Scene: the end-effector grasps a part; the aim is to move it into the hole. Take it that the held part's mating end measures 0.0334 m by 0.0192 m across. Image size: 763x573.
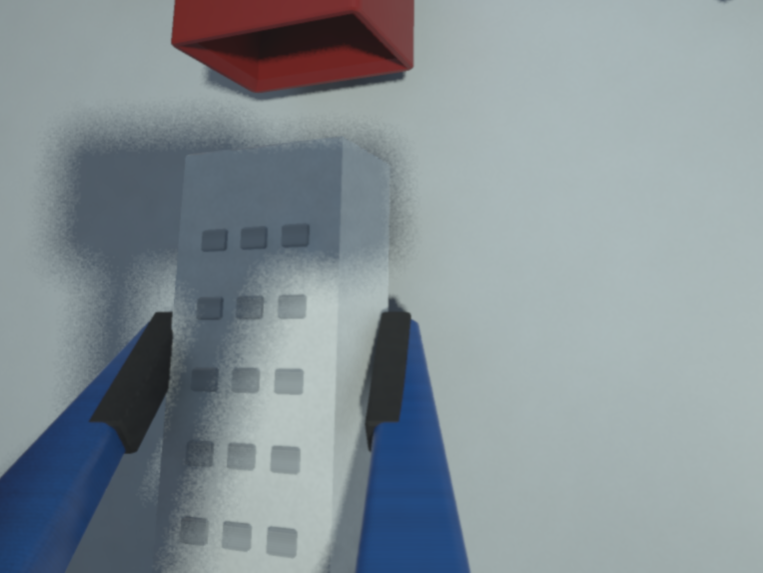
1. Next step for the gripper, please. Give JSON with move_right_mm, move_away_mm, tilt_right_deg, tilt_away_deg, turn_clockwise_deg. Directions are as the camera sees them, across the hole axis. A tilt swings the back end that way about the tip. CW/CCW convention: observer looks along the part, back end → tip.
{"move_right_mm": 0.3, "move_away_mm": -0.3, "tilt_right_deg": 0, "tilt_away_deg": 0, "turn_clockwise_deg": 0}

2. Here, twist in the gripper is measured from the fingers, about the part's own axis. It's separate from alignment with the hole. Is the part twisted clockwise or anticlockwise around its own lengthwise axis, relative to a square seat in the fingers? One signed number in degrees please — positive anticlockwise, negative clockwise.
18

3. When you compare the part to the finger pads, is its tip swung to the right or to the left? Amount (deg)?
0 deg

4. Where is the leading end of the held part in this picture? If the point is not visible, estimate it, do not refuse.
(291, 158)

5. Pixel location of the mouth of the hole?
(297, 57)

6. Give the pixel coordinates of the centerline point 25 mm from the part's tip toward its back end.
(285, 287)

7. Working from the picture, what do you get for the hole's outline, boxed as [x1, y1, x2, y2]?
[192, 19, 396, 87]

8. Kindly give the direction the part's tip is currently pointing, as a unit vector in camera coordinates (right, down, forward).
[-0.01, -0.98, 0.18]

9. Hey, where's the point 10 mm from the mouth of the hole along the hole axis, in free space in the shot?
(295, 104)

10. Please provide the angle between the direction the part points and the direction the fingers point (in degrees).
46 deg

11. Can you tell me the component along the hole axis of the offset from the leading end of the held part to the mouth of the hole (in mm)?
21.0 mm

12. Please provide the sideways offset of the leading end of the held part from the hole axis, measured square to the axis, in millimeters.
0.4 mm
